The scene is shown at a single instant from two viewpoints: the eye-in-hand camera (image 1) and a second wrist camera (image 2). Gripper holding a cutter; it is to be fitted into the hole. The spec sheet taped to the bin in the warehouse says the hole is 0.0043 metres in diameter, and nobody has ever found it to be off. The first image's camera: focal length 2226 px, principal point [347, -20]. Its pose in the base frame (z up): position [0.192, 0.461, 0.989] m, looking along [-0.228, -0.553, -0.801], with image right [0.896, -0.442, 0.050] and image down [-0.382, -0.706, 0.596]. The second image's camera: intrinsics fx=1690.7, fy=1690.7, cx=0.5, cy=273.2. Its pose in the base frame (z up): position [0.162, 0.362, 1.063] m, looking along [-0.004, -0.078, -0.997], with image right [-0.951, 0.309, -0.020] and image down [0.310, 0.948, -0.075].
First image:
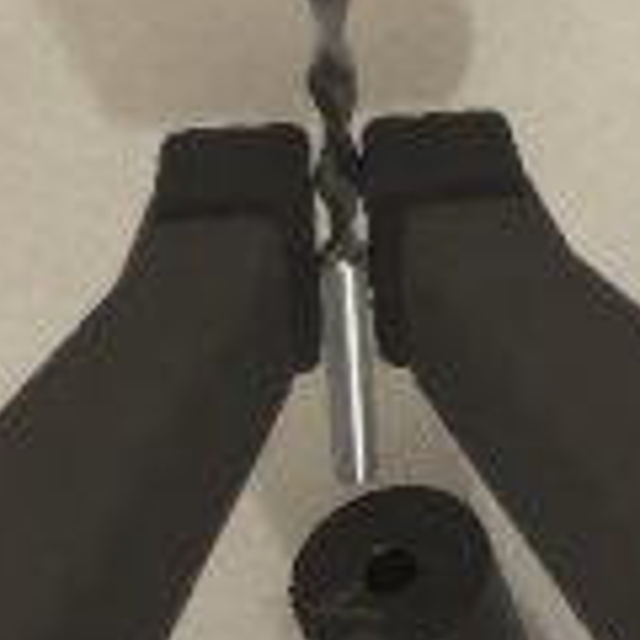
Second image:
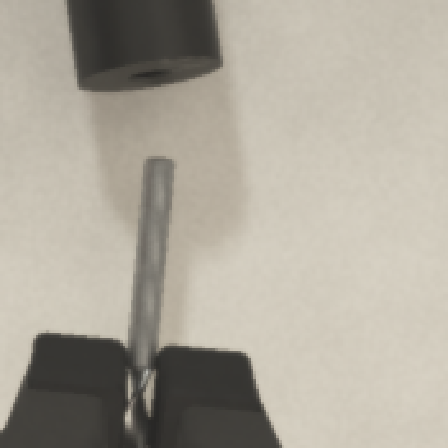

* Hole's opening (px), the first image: [389, 569]
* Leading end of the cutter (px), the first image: [355, 471]
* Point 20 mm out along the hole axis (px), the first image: [316, 401]
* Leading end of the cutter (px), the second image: [159, 159]
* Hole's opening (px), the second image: [150, 75]
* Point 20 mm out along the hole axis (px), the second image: [175, 253]
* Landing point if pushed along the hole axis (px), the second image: [148, 79]
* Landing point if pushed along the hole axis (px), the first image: [387, 544]

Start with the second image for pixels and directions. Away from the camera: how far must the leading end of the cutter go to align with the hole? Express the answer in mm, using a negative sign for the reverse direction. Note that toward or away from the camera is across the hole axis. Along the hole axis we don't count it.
-2.4

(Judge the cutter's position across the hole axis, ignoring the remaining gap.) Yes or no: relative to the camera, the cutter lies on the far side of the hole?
Yes

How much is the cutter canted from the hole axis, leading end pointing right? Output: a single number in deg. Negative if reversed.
13.4

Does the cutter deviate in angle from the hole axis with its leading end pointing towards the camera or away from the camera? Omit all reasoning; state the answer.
Away

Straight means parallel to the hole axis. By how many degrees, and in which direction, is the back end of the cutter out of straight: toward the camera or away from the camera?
2.1°, toward the camera

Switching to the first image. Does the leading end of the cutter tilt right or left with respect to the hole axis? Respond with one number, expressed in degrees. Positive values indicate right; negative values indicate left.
-12.8

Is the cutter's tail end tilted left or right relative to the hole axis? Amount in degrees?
Right, 12.8°
